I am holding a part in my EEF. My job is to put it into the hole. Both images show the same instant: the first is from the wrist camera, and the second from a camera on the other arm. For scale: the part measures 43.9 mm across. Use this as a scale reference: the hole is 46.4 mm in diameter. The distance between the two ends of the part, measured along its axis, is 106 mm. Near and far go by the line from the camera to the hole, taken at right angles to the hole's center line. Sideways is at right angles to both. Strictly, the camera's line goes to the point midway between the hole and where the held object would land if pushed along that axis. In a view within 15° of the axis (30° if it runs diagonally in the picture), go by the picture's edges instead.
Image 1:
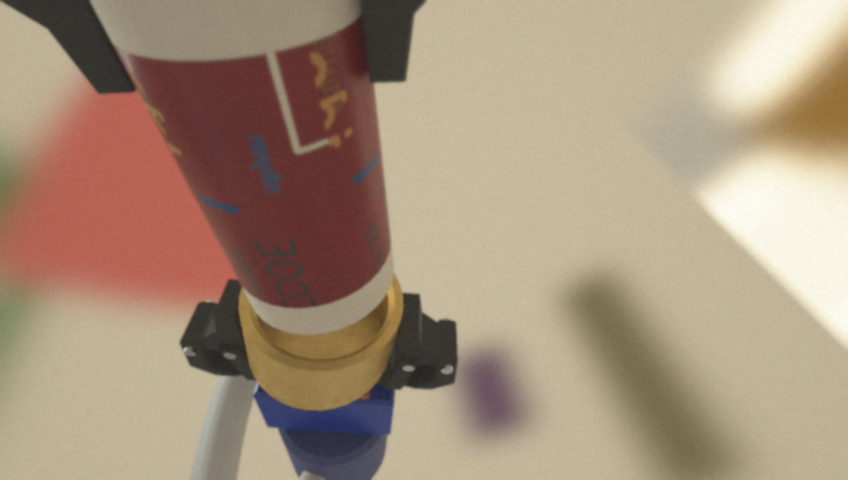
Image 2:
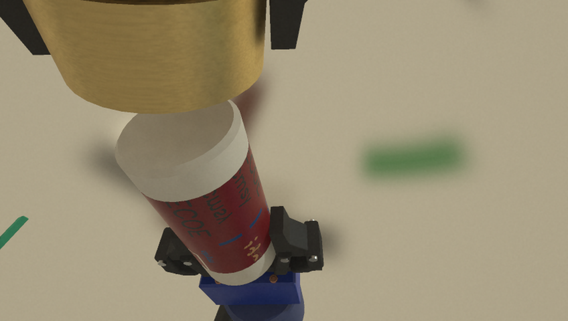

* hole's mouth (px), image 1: (324, 296)
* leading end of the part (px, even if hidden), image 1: (323, 276)
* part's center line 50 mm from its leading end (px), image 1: (281, 133)
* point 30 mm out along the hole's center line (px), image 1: (328, 239)
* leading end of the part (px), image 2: (176, 125)
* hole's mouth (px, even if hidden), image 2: (171, 57)
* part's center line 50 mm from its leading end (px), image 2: (219, 206)
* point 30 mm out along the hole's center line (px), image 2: (185, 131)
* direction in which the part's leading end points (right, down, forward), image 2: [-0.13, -0.68, -0.73]
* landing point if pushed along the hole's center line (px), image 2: (164, 69)
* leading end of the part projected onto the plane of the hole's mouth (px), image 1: (321, 313)

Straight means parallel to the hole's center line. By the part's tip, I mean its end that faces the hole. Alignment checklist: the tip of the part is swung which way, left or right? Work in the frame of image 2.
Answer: left

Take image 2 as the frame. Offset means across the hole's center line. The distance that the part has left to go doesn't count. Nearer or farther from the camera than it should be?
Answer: nearer

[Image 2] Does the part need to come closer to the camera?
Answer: No.

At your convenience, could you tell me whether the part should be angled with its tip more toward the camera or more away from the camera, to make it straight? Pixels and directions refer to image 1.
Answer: Away

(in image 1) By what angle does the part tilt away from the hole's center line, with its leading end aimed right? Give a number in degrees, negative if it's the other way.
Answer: 13
